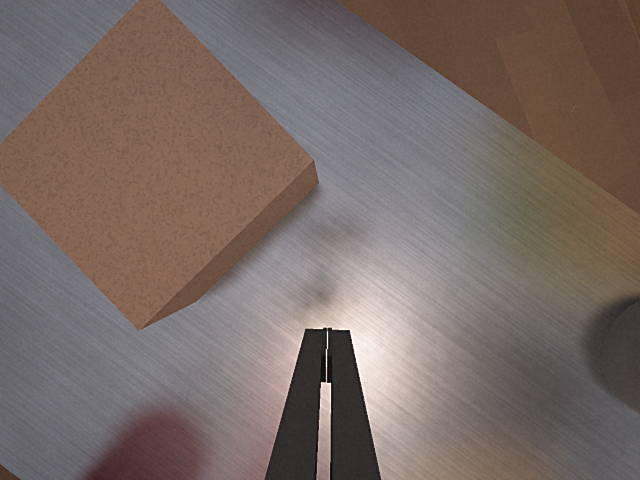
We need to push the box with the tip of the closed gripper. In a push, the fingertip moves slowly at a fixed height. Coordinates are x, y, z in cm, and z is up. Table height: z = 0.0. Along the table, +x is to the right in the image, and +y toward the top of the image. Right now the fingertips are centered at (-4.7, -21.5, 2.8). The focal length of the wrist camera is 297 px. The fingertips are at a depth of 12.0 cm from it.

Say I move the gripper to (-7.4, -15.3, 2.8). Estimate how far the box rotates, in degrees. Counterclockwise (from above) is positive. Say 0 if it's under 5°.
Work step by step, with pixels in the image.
The push goes from (327, 339) to (260, 185).
In the image, it goes mostly up.
The center of mass is at (177, 175). Projected to the push's height, it's at (171, 172).
The push's line passes right of the center of mass.
Pushing up, right of the center of mass, turns it counterclockwise.
Answer: 16

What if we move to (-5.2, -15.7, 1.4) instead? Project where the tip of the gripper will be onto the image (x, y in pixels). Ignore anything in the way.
(316, 199)

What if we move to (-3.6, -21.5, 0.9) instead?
(351, 325)

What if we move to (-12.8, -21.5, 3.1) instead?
(125, 340)
